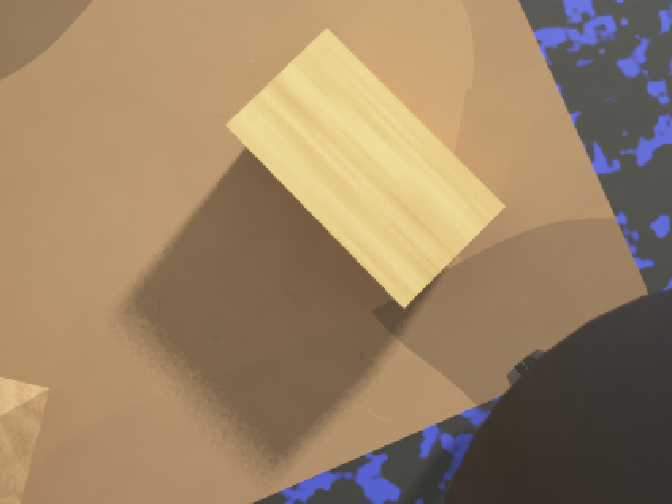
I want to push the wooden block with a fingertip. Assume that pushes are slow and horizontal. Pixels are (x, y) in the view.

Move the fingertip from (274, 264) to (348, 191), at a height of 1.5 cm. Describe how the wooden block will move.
It slides along with almost no turn.
